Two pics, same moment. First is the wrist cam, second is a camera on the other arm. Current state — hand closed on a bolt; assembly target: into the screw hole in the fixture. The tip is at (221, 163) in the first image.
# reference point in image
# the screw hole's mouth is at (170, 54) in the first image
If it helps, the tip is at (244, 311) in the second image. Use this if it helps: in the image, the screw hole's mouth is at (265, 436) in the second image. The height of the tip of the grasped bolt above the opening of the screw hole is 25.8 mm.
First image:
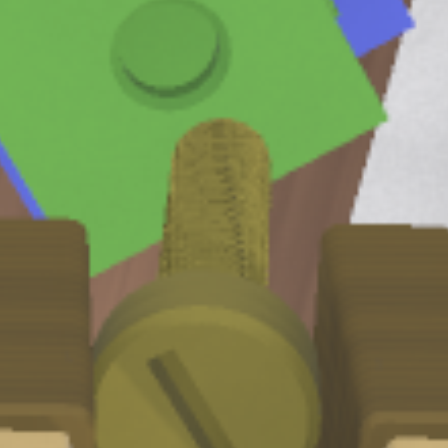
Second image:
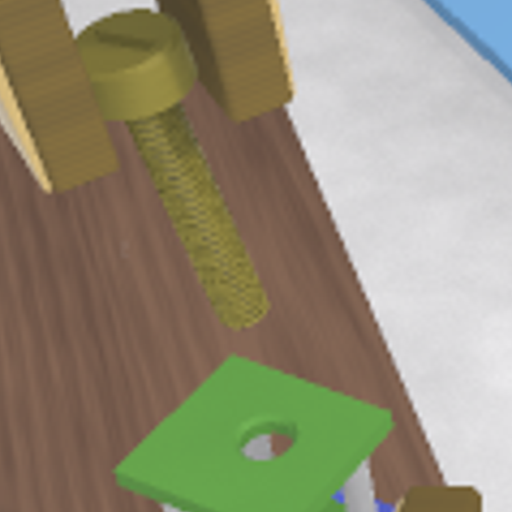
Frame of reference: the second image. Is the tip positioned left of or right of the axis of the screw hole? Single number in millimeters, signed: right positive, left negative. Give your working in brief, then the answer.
Tip at (244, 311), screw hole at (265, 436)
Gap along the axis ≈ 25.8 mm
Pushed straight in, it lands at (274, 433)
Its miss has a component of 10.0 px right
Scale that way ≈ 6.37 px/mm
Offset = 10.0 / 6.37 = 1.6 mm
=> 1.6

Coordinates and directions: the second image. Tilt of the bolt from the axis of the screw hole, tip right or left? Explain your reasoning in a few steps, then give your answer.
Tip at (244, 311)
30 mm back along its center line: (171, 152)
If it were straight, that would be at (201, 142)
The difference has a component of 31.6 px left
At about 7.58 px/mm, that's 31.6 / 7.58 = 4.2 mm
Its rear end leans asin(4.2 / 30) = 8° that way, so its tip points right
=> Right
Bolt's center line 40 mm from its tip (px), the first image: (204, 369)
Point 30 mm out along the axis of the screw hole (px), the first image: (207, 180)
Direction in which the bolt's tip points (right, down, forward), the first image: [0.11, -0.36, 0.93]
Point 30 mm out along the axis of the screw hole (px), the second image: (228, 292)
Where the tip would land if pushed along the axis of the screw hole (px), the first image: (188, 56)

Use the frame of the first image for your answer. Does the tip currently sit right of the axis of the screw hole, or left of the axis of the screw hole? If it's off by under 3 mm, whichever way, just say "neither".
neither

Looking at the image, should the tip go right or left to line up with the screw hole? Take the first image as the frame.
Left

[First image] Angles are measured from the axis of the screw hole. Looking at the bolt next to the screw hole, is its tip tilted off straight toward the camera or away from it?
Its tip is tilted off away from the camera.

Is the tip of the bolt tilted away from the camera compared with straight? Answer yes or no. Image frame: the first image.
yes
